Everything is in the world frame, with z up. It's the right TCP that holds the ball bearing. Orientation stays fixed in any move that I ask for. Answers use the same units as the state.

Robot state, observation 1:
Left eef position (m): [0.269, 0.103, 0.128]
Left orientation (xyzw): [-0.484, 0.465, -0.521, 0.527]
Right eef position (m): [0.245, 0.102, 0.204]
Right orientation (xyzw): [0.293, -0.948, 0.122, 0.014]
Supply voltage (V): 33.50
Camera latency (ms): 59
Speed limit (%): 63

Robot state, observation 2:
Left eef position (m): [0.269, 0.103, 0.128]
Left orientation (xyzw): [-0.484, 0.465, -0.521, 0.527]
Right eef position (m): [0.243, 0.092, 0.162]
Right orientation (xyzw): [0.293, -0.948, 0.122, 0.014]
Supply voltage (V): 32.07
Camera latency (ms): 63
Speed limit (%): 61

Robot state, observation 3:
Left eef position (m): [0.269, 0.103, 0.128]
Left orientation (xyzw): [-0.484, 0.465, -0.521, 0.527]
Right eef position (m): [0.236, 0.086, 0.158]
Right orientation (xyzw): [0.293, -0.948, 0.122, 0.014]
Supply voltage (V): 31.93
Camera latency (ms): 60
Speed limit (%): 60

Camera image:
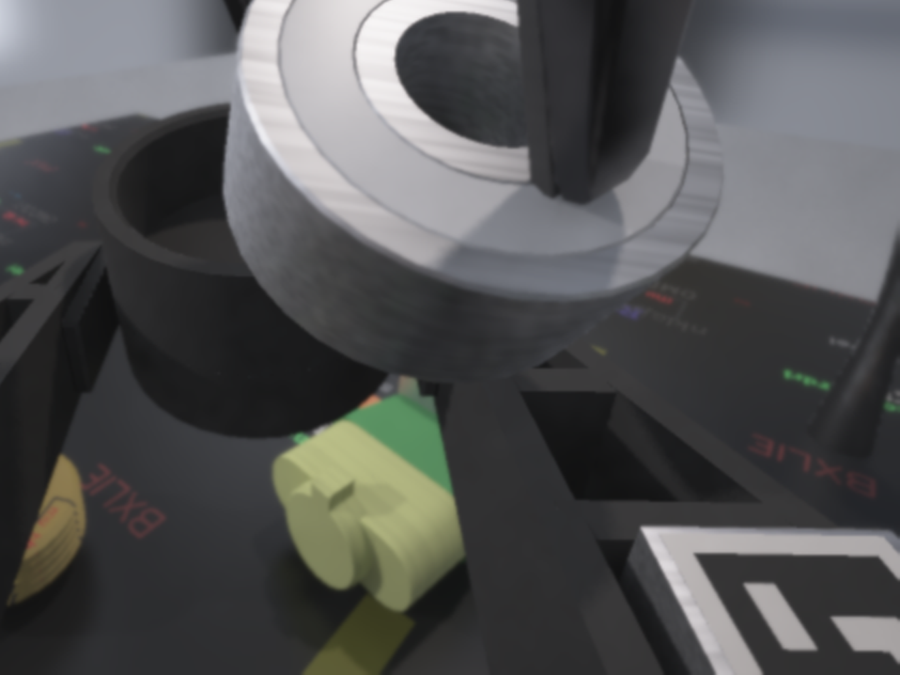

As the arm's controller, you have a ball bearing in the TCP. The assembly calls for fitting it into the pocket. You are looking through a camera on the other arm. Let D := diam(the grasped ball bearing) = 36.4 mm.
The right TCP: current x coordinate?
0.236
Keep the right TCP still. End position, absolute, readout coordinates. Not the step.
[0.236, 0.086, 0.158]
